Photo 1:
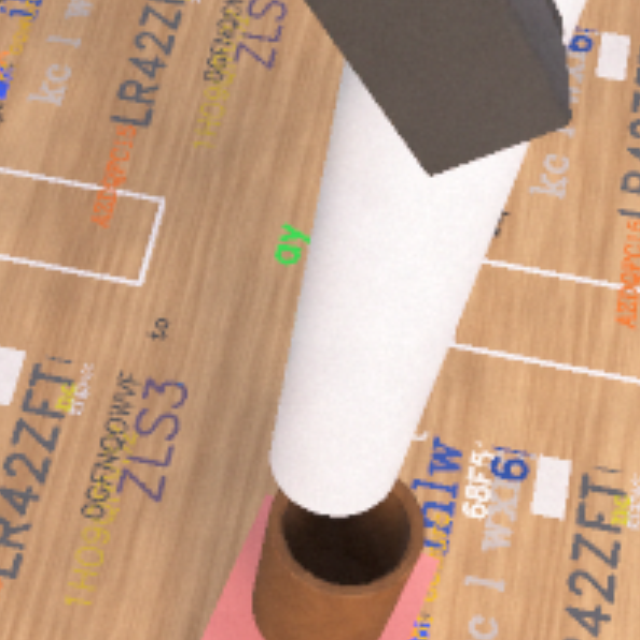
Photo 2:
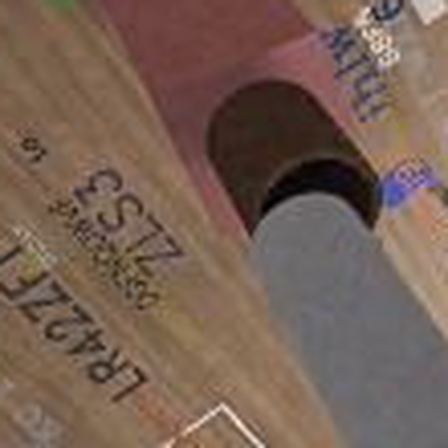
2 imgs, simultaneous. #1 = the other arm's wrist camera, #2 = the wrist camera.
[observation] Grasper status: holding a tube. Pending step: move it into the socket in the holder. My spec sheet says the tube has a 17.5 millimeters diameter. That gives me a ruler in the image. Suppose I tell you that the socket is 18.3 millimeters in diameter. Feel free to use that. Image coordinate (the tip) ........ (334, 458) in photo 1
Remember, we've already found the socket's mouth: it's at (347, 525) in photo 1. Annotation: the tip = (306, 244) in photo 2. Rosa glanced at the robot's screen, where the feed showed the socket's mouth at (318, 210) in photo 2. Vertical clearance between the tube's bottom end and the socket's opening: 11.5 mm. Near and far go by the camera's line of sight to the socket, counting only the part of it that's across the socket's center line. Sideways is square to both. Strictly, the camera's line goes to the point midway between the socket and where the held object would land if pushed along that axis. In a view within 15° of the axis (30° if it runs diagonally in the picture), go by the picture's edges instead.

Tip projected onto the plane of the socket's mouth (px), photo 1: (323, 497)
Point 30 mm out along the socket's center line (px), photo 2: (383, 308)
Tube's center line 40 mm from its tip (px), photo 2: (404, 401)
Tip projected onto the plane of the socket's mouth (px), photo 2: (285, 210)
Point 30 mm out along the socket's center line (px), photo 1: (384, 416)
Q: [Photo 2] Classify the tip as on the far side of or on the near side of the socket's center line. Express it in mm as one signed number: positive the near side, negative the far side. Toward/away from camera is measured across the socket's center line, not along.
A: 3.5
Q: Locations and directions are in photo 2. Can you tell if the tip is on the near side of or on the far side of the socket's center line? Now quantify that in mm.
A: Near side, 3.5 mm
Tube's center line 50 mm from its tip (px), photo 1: (406, 210)
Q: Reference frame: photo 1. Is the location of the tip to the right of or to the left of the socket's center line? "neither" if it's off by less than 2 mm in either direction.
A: Left
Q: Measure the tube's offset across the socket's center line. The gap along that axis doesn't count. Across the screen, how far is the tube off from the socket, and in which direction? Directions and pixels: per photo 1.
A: 4.4 mm to the left
